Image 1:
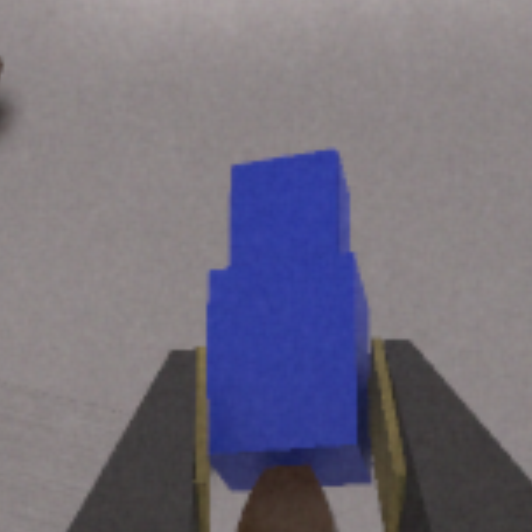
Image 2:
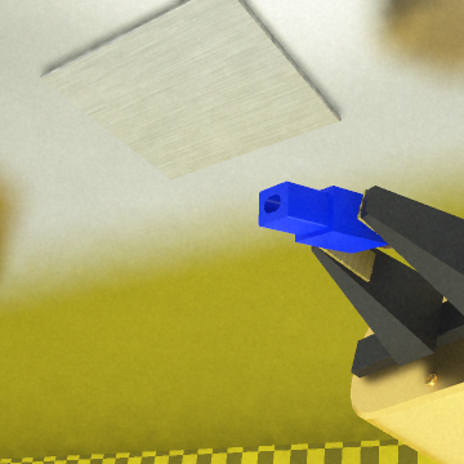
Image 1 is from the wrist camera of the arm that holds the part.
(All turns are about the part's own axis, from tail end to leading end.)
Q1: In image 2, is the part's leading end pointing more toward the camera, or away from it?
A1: toward
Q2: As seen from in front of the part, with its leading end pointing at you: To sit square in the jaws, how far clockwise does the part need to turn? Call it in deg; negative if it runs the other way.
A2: -13
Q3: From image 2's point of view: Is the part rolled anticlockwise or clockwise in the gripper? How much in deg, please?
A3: clockwise, 13 deg
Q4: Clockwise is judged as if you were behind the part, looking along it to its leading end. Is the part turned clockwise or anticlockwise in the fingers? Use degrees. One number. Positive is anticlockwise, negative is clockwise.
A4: 13
